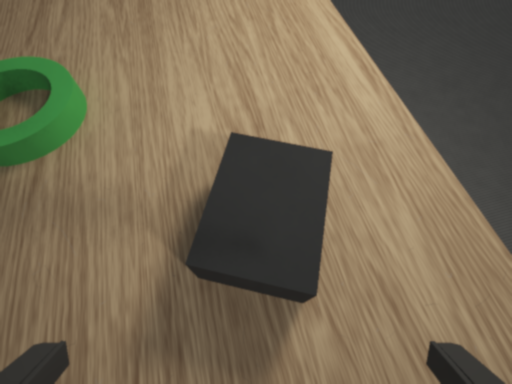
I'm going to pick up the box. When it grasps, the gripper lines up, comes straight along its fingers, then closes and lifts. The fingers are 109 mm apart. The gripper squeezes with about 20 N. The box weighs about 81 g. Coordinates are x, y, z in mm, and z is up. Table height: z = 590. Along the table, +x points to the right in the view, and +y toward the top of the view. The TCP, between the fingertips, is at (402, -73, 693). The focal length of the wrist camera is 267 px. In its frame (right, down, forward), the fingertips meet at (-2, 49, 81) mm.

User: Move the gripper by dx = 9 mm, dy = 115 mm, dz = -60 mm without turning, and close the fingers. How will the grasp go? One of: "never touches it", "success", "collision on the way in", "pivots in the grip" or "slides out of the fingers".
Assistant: success

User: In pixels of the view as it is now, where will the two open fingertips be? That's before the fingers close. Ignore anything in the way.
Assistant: (187, 155) and (342, 157)

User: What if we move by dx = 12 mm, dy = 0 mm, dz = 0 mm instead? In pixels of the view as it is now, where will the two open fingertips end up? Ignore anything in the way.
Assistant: (108, 351) and (465, 352)

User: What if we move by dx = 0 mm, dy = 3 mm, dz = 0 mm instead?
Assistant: (71, 342) and (424, 342)

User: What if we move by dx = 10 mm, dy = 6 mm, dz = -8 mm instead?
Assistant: (117, 331) and (436, 331)
